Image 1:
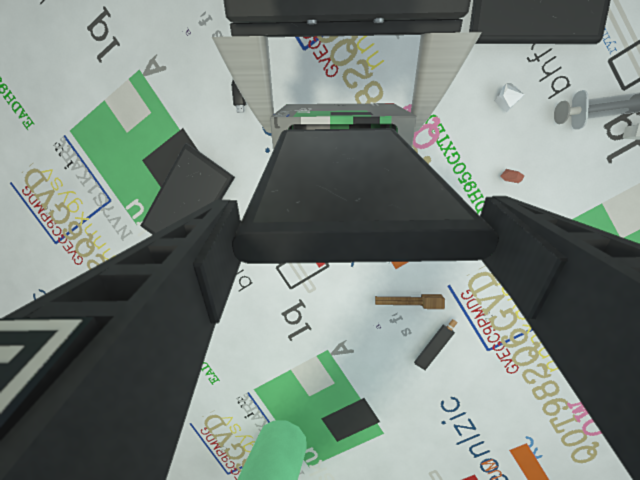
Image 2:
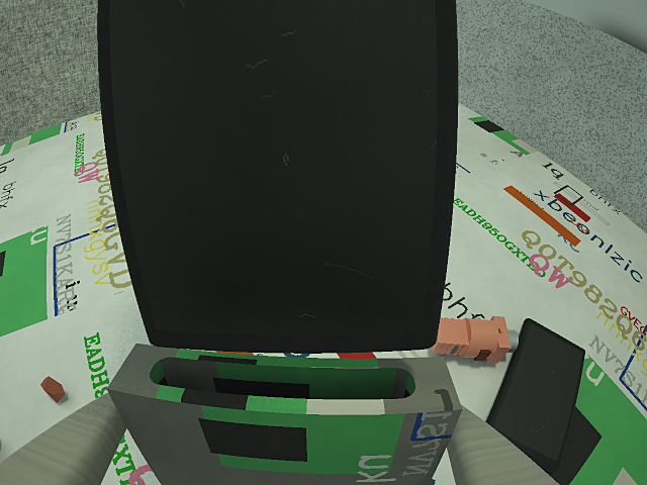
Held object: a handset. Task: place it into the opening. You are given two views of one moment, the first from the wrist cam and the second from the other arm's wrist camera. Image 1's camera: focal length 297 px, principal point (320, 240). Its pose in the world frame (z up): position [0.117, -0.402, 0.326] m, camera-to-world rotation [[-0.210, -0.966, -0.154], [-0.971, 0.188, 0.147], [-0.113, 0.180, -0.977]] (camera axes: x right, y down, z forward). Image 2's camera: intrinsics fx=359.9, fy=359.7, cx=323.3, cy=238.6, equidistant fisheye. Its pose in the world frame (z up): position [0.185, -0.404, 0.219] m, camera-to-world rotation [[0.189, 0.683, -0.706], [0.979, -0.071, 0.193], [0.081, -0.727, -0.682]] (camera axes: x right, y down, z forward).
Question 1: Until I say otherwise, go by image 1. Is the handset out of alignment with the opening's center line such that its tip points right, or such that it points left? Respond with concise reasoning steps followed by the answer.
Tip at (338, 137)
50 mm back along its center line: (345, 166)
If it were straight, that would be at (340, 161)
The difference has a component of 5.0 px right
At about 2.39 px/mm, that's 5.0 / 2.39 = 2.1 mm
Its rear end leans asin(2.1 / 50) = 2° that way, so its tip points left
Answer: Left
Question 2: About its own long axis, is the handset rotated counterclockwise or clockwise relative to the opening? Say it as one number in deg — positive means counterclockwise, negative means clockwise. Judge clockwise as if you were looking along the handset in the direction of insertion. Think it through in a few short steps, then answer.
Across its tip, its midline runs from (280, 138) to (395, 136)
Matched to the opening, that would run from (280, 138) to (395, 136)
So it's rolled about 0°
Answer: 0
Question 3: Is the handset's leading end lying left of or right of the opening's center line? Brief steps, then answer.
Tip at (338, 137), opening at (342, 133)
Gap along the axis ≈ 13.0 mm
Pushed straight in, it lands at (337, 133)
Its miss has a component of 4.8 px left
Scale that way ≈ 1.67 px/mm
Offset = 4.8 / 1.67 = 2.9 mm
Answer: Left
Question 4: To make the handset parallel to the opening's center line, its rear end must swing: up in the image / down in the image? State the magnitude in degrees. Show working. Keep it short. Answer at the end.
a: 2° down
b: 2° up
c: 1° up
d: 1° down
Tip at (338, 137)
50 mm back along its center line: (345, 166)
If it were straight, that would be at (340, 161)
The difference has a component of 4.5 px down in the image
At about 2.37 px/mm, that's 4.5 / 2.37 = 1.9 mm
Its rear end leans asin(1.9 / 50) = 2° that way, so its tip points up in the image
Answer: b
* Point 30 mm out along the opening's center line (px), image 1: (344, 144)
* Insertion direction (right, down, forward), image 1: [0.03, -0.50, 0.86]
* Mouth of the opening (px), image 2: (277, 381)
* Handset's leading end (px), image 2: (286, 340)
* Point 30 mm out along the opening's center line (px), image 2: (268, 271)
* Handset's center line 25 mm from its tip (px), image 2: (276, 232)
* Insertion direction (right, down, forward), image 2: [-0.01, 0.92, 0.40]
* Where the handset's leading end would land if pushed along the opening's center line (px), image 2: (289, 381)
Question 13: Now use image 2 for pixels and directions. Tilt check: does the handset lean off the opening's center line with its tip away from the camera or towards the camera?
Towards
